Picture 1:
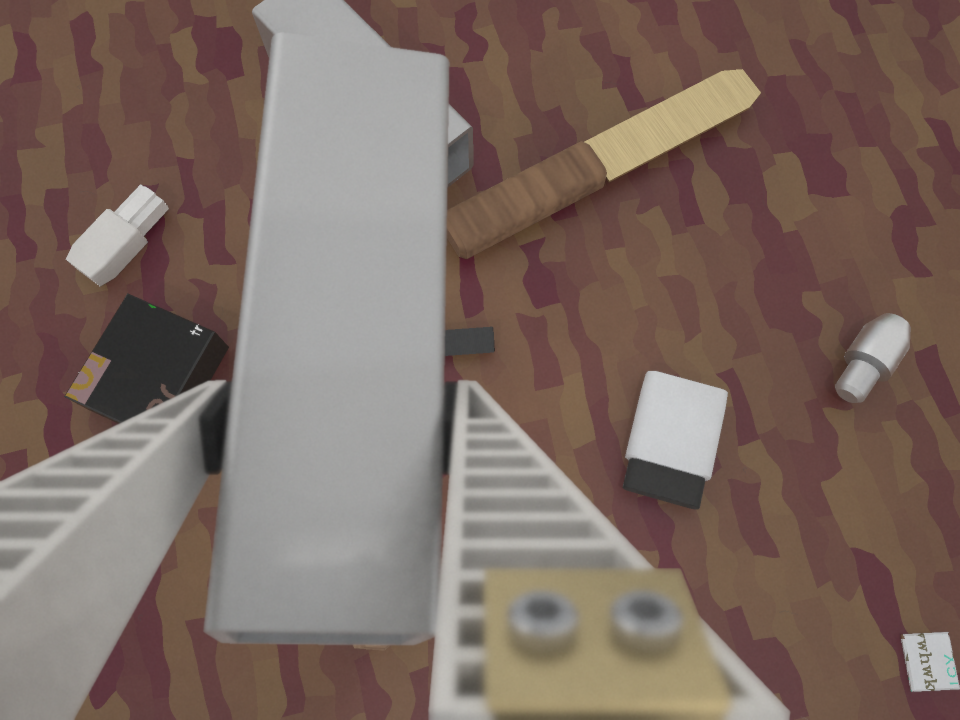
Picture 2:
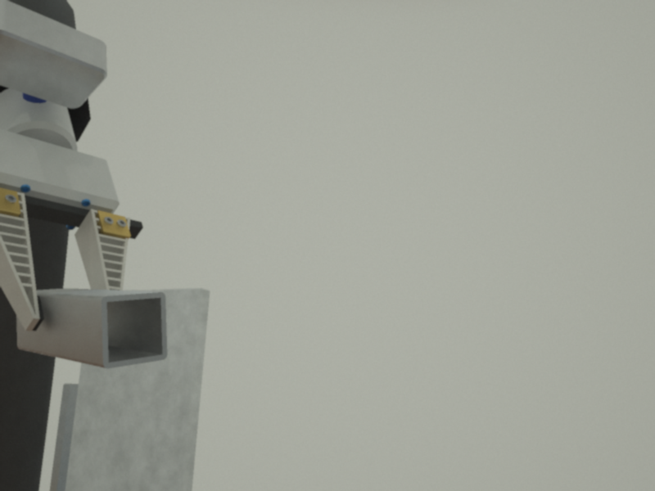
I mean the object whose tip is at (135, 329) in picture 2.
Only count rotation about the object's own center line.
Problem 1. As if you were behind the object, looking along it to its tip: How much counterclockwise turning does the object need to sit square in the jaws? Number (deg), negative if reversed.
11.3
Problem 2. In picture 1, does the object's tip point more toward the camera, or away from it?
Away
